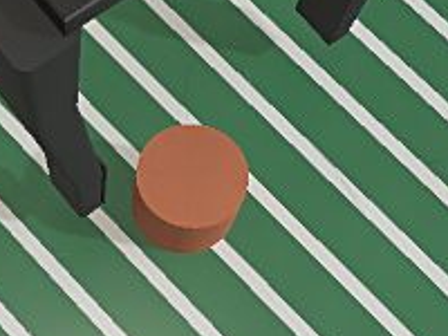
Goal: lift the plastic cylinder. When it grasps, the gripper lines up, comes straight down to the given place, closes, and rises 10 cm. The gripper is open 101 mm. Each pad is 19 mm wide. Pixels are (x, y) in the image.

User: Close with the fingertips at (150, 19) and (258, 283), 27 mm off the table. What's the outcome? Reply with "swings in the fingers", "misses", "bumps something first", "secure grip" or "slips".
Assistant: misses
